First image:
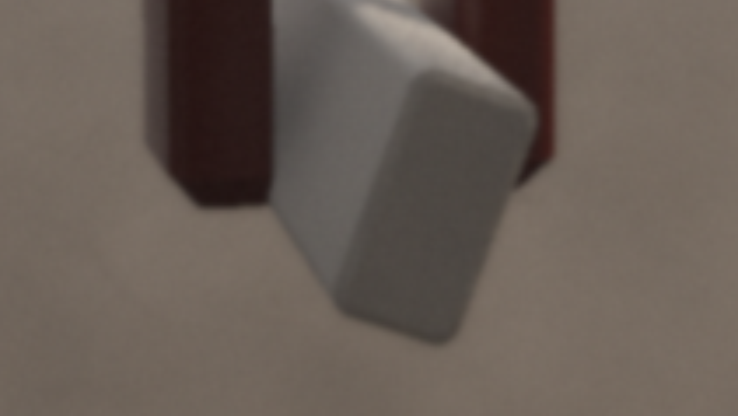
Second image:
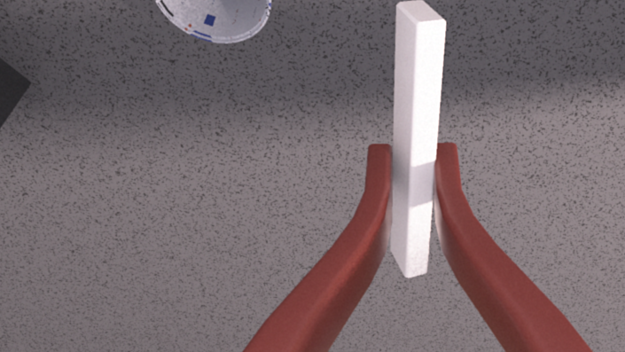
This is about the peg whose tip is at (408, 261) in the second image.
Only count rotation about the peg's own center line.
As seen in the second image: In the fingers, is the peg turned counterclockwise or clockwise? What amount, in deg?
counterclockwise, 22°
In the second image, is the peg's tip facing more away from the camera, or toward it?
away
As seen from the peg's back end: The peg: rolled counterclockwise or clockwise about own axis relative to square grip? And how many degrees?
counterclockwise, 22°
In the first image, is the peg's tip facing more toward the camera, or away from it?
toward
